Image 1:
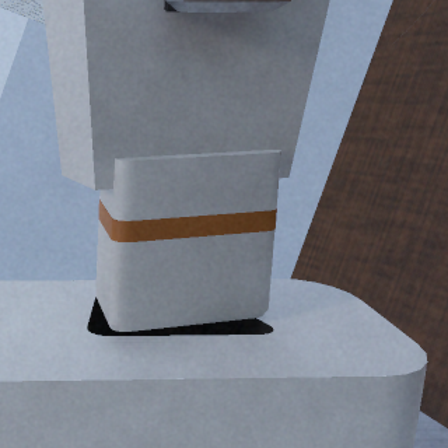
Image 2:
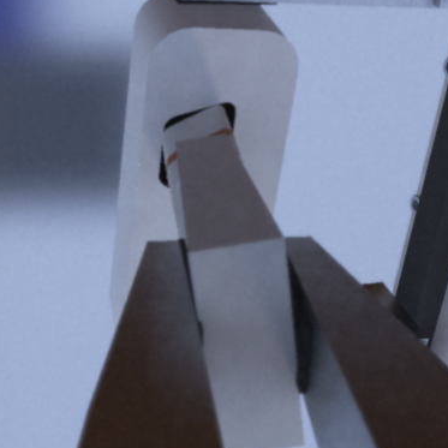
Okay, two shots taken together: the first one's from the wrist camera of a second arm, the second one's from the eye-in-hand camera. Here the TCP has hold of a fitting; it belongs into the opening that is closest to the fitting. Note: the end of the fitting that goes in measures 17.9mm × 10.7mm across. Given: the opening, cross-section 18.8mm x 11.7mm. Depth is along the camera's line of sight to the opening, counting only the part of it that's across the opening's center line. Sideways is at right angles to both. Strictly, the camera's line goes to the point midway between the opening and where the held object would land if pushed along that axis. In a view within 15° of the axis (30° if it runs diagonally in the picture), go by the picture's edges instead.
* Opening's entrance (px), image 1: (167, 312)
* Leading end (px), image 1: (167, 308)
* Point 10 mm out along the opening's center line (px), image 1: (175, 220)
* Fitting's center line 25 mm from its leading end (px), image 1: (181, 67)
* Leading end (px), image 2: (196, 154)
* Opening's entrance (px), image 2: (195, 152)
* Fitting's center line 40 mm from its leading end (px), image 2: (239, 314)
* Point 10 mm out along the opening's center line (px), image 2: (207, 183)
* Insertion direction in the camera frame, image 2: [-0.11, -0.38, 0.92]
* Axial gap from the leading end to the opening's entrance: 0.5 mm
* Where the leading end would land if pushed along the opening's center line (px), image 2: (196, 153)
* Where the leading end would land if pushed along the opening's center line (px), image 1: (166, 312)
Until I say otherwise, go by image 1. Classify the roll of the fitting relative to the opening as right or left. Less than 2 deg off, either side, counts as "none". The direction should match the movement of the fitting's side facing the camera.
Right
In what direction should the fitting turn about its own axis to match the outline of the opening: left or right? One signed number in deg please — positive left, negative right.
14
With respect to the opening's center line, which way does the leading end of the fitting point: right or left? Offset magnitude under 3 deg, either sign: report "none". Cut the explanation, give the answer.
none
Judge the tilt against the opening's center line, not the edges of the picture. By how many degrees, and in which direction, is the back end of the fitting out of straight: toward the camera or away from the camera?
3°, away from the camera
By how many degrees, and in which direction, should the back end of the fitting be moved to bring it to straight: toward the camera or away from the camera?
3°, toward the camera
